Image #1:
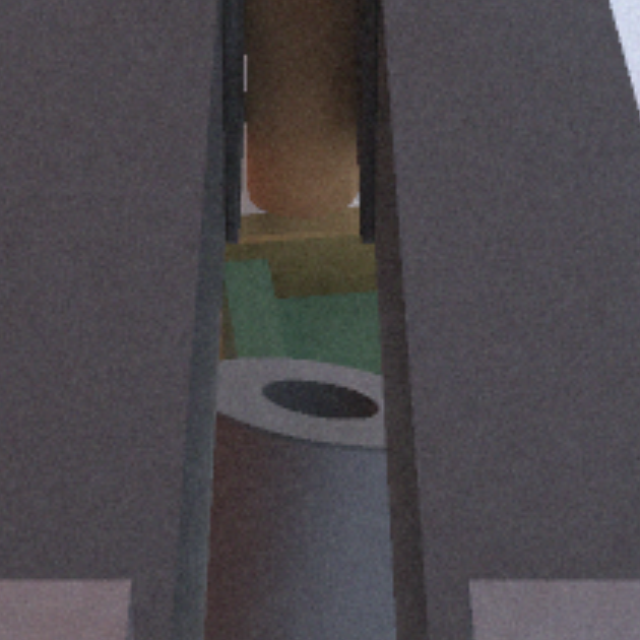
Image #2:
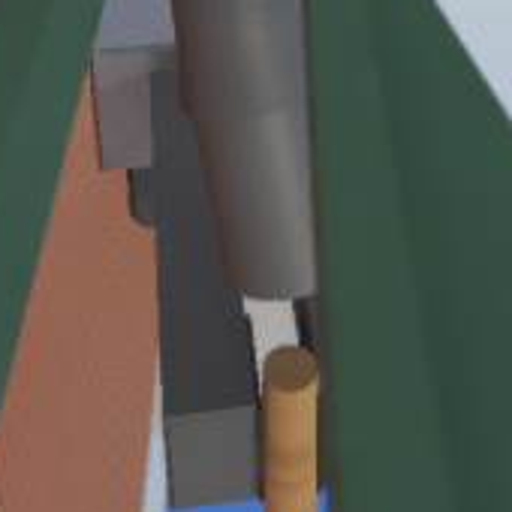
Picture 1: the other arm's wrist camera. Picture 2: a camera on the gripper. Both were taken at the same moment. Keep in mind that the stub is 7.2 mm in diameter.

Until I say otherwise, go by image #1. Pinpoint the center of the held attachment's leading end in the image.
[320, 399]

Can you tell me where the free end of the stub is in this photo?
[302, 190]

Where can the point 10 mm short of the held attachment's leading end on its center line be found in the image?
[298, 548]

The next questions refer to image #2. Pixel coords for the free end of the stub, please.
[289, 368]

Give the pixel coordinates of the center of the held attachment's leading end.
[291, 261]

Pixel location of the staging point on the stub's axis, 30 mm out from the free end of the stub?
[289, 182]

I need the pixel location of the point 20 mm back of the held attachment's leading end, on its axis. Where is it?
[260, 115]

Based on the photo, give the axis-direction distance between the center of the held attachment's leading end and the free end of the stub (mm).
12.7

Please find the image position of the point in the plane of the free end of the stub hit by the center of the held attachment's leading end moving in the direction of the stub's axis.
[291, 335]

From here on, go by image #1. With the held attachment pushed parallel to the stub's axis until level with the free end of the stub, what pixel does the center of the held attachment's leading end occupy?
[319, 228]

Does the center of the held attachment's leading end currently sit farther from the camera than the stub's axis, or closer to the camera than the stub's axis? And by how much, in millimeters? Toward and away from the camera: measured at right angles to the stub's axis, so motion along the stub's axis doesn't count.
4.9 mm closer

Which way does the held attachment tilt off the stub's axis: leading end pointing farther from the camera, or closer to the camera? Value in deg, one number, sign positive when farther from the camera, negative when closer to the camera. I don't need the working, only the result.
17

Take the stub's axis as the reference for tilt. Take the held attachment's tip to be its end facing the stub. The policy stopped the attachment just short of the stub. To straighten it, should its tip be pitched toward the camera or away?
Its tip should be pitched toward the camera.

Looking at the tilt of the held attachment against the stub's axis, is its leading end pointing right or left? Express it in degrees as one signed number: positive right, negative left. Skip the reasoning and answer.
9

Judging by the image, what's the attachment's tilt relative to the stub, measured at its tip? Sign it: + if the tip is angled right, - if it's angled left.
9°

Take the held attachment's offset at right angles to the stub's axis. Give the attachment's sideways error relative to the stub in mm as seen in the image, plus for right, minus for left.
+1.0 mm

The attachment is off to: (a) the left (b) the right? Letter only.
b
